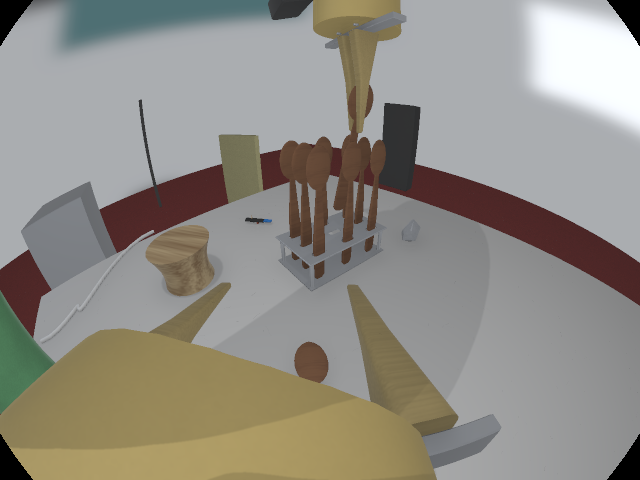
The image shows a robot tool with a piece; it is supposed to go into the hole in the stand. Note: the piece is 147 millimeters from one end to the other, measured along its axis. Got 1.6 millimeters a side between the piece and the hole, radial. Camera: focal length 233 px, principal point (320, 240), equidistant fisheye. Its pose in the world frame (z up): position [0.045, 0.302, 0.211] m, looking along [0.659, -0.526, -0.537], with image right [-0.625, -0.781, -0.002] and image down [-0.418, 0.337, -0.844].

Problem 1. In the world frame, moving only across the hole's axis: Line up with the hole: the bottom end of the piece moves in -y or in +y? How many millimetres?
+y, 4.6 mm
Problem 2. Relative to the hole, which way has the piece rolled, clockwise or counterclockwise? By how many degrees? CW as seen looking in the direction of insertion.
Hard to tell from this view: probably between 39 deg clockwise and 0 deg. I'd look again from closer, or from another side.
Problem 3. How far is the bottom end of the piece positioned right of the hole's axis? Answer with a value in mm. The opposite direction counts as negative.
3.2
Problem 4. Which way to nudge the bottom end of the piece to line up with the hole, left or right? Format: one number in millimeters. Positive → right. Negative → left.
-3.2
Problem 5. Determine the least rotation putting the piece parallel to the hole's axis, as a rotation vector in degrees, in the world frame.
[-3, 10, 0]
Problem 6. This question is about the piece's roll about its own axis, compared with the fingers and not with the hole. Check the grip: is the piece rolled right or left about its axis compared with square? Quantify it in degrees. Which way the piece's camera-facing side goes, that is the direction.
Hard to tell from this view: probably between 29 deg left and 10 deg right. I'd look again from closer, or from another side.
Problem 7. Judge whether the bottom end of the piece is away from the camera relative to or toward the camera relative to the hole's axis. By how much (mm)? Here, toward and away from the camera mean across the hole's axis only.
Unclear from this view: probably between 3.0 mm toward and 8.0 mm away. A closer look or another angle would help.
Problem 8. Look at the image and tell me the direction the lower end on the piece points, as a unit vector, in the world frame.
[0.17, 0.05, -0.98]
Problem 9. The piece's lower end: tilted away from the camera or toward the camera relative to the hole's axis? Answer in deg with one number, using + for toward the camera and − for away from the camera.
-5
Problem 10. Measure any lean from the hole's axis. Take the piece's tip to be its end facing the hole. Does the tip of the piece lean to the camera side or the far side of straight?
It leans to the far side, by 5°.
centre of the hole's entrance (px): (334, 231)
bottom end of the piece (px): (338, 209)
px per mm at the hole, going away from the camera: 0.4
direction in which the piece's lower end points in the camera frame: [-0.14, 0.78, 0.61]
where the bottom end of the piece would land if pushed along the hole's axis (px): (337, 230)
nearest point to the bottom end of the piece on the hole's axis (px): (335, 210)
